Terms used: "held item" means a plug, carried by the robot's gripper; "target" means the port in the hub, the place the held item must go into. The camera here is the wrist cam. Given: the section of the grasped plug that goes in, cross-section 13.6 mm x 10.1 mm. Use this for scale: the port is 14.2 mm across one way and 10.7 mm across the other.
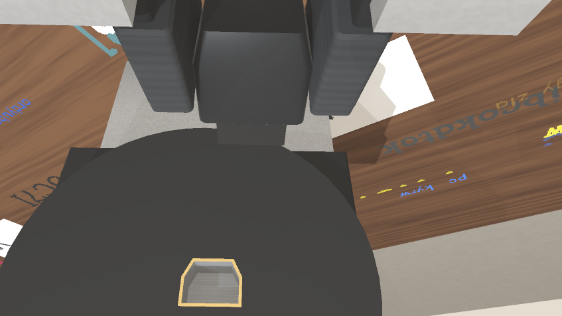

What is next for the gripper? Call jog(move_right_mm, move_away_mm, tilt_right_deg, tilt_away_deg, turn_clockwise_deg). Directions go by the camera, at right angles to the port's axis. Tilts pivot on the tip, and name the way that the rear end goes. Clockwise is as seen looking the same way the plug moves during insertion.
jog(-12.2, -20.0, -1, -3, 0)

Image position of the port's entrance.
(211, 281)

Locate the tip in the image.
(251, 127)

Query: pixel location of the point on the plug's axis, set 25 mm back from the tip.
(253, 25)

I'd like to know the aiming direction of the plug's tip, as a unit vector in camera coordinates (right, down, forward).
[-0.02, 0.64, 0.77]

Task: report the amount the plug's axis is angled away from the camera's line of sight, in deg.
42°

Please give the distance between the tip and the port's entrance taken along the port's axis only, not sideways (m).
0.037 m

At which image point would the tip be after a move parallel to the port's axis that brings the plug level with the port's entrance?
(250, 208)

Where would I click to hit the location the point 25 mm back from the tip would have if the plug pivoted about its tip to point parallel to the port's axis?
(252, 29)

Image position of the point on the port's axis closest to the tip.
(196, 217)

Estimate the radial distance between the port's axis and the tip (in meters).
0.023 m
